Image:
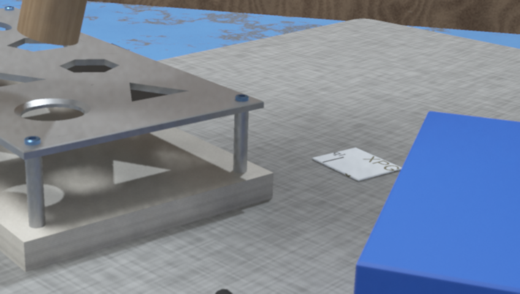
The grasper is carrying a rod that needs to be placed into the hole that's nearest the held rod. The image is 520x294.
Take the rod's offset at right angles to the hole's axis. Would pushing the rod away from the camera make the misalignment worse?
Yes
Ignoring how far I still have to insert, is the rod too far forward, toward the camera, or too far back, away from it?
It's too far back.
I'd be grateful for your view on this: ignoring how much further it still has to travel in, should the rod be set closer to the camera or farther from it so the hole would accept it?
closer
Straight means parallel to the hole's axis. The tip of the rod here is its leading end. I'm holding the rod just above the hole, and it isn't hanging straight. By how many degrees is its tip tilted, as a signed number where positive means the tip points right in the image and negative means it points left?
-13.5°
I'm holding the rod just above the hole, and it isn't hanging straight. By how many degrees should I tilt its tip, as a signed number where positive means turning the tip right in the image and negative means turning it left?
13.5°
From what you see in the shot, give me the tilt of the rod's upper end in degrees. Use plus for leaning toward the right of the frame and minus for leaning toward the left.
13.5°
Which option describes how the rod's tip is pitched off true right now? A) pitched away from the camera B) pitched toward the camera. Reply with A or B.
A
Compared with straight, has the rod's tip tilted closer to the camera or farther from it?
Farther from the camera.
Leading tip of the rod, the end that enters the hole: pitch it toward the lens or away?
Toward the lens
